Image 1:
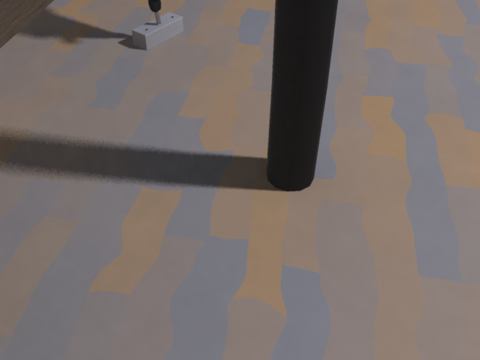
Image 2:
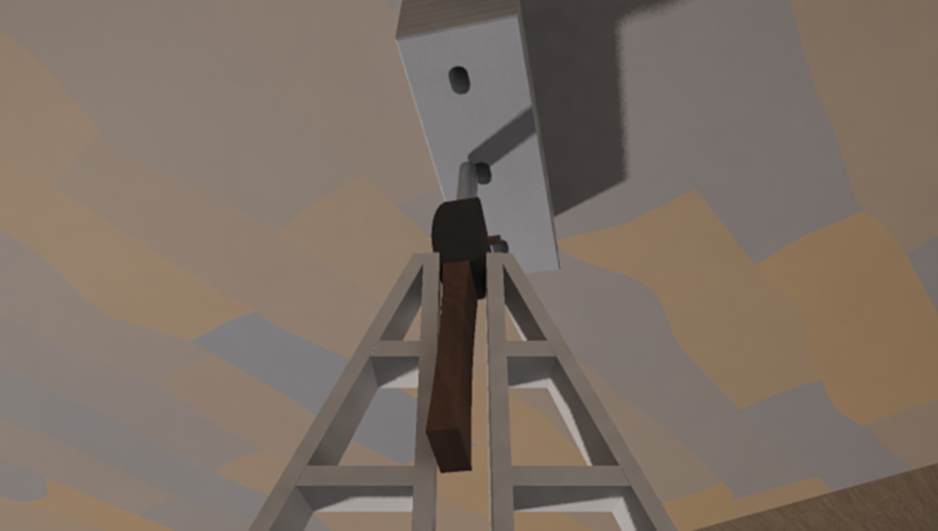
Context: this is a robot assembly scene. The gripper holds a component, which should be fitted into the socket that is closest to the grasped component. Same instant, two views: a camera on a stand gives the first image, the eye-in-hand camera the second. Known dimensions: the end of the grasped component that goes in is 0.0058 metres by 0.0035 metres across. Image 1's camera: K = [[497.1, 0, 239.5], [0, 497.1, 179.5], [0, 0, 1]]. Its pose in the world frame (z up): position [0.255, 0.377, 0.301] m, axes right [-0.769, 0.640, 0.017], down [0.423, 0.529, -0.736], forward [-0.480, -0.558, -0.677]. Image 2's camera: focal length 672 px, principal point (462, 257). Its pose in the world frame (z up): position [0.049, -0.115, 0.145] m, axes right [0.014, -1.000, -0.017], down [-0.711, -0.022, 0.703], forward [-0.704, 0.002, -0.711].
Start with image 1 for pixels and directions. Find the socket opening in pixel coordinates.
(158, 23)

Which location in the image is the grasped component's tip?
(158, 22)

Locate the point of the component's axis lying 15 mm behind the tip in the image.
(156, 11)

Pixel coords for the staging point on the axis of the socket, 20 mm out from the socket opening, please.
(157, 7)

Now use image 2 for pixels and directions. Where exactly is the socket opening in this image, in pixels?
(482, 173)

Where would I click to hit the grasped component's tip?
(468, 173)

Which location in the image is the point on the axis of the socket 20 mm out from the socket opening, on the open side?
(482, 239)

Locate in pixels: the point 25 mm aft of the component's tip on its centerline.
(463, 245)

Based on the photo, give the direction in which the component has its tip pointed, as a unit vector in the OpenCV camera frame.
[0.04, -0.60, 0.80]

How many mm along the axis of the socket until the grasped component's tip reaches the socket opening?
2 mm

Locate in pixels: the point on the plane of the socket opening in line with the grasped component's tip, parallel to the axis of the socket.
(468, 167)

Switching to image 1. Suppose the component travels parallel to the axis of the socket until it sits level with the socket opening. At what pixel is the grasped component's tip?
(159, 24)

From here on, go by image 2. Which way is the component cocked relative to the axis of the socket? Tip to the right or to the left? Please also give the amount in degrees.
1 degree right

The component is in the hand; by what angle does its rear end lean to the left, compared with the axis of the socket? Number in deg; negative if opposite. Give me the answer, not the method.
+1

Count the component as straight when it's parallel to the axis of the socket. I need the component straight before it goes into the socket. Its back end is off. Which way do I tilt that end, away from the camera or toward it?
Away from the camera.

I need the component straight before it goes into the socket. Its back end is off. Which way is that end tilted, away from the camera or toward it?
Toward the camera.

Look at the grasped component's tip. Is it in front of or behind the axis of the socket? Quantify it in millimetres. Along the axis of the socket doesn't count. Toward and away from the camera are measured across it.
2 mm in front

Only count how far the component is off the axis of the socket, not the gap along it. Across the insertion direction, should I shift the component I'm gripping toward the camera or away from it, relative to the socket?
I should shift it away from the camera.

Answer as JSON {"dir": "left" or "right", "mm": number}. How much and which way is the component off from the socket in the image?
{"dir": "left", "mm": 3}

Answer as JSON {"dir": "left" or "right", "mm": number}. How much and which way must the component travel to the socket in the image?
{"dir": "right", "mm": 3}

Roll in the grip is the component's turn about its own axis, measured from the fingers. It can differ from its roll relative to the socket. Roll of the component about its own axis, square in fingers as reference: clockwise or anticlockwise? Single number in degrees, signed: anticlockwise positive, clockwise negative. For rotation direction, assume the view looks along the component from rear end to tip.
+11

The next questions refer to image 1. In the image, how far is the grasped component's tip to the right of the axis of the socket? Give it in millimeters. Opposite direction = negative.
0
